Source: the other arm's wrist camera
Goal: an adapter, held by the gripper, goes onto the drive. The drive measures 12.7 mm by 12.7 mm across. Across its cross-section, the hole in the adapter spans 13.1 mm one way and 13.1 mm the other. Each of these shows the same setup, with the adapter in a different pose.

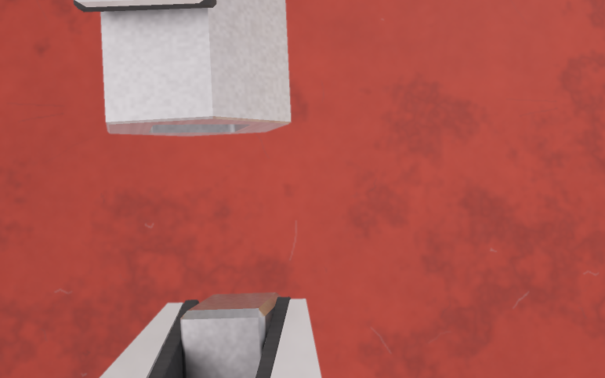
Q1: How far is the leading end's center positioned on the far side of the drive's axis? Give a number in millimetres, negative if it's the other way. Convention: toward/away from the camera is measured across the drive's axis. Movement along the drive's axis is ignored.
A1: -3.0

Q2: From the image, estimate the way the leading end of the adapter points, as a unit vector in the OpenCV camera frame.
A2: [0.05, 1.00, 0.00]

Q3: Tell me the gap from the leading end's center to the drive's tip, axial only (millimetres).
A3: 26.7 mm

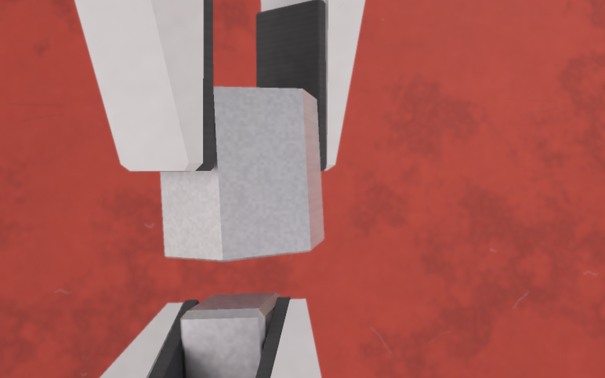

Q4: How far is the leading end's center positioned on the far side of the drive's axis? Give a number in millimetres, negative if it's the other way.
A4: 10.8

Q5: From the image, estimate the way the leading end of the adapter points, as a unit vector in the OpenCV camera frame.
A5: [0.05, 1.00, 0.01]

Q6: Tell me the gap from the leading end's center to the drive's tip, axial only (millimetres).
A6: 6.6 mm

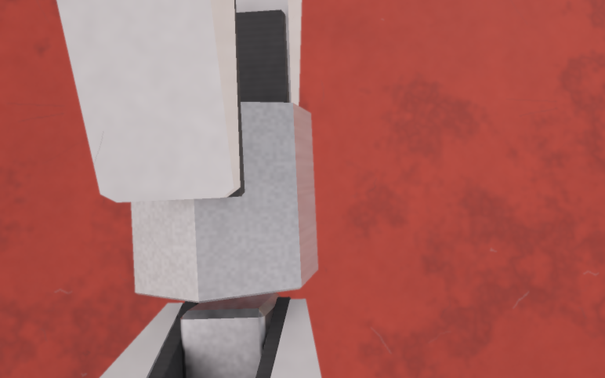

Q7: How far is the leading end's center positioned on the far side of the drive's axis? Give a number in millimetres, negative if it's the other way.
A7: 0.0

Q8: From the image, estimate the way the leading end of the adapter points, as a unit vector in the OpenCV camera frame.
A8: [0.05, 1.00, 0.00]

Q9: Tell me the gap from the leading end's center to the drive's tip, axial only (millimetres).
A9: 3.0 mm

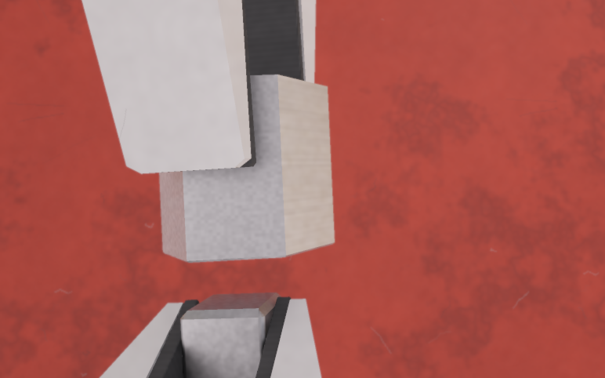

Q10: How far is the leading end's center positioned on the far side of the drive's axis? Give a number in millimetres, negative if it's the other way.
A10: 4.8

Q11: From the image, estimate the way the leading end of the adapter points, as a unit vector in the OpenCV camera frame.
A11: [0.05, 1.00, 0.00]

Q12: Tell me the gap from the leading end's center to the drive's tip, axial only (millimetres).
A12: 7.3 mm

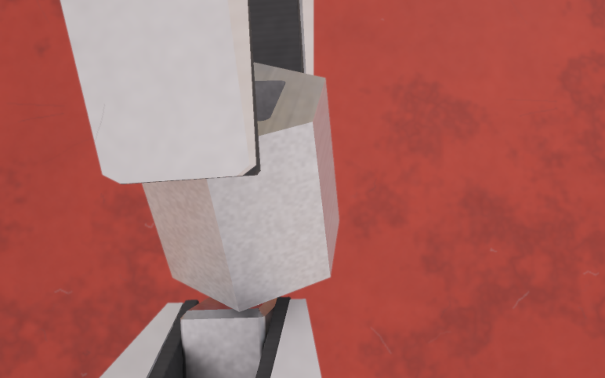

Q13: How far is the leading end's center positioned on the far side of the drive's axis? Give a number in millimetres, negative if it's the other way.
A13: 2.8

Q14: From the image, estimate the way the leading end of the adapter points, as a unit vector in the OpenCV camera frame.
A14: [0.04, 0.84, 0.54]

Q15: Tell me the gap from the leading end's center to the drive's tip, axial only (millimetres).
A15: 7.5 mm

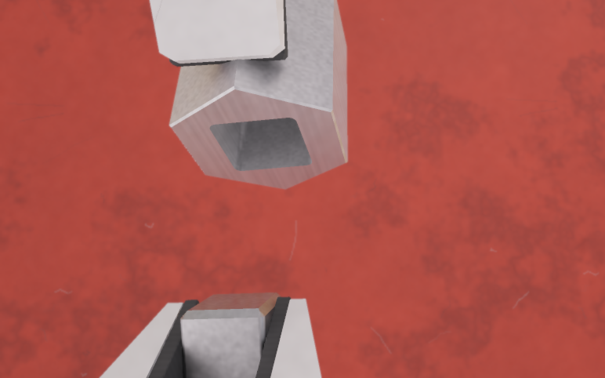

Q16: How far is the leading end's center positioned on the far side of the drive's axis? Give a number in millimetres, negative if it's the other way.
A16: -1.3

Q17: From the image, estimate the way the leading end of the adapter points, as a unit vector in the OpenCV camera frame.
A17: [0.03, 0.85, -0.52]

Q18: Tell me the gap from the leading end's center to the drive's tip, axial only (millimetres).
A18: 23.9 mm

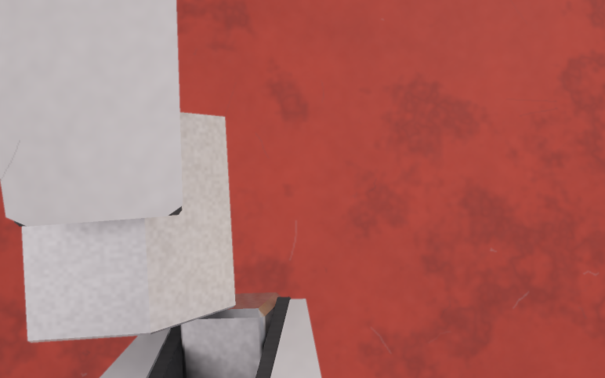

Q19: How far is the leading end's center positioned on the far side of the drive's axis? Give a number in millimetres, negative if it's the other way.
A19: -5.5

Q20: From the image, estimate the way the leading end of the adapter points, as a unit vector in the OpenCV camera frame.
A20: [0.06, 1.00, -0.01]

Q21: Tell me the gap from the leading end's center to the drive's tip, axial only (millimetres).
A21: 1.1 mm

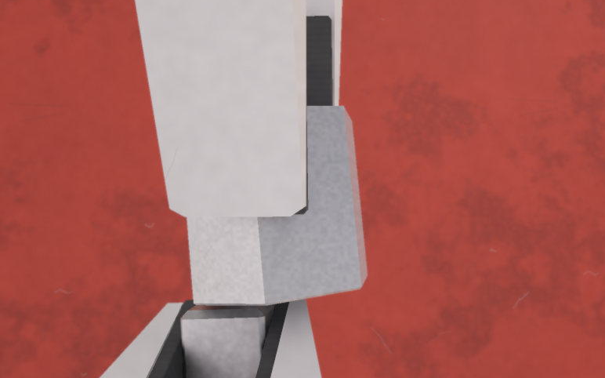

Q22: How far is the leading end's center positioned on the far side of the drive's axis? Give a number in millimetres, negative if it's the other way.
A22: -2.0

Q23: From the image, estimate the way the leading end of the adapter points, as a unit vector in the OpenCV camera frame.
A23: [0.10, 0.99, -0.07]

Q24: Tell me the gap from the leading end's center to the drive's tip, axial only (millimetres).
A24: 1.3 mm
